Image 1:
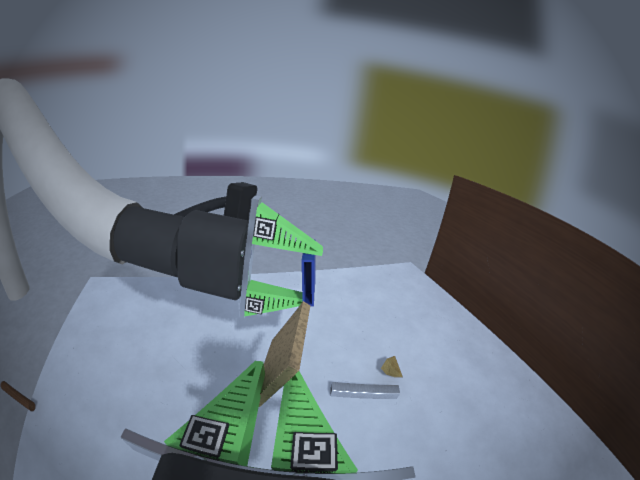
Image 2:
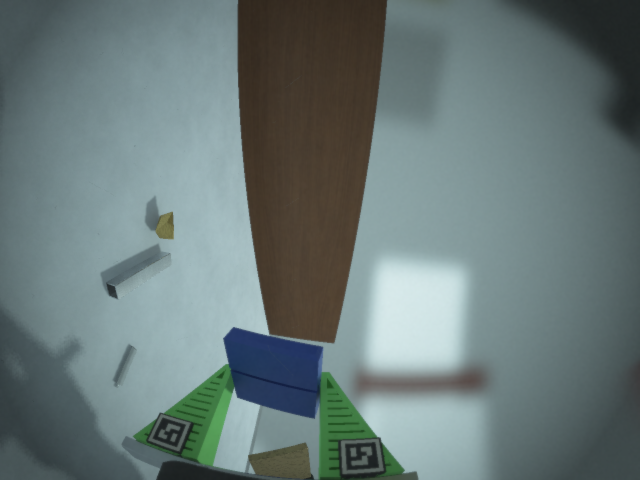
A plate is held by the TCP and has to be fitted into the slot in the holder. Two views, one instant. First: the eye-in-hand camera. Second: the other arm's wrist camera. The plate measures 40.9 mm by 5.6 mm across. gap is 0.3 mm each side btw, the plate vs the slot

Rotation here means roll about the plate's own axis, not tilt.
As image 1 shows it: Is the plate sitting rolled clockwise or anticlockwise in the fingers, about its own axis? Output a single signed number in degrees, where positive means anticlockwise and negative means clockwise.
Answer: -32
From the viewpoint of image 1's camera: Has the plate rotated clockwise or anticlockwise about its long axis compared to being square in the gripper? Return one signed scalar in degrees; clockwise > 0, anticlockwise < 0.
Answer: 32
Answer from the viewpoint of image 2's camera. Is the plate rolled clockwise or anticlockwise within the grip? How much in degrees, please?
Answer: 32° anticlockwise
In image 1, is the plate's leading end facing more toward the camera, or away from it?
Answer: Away
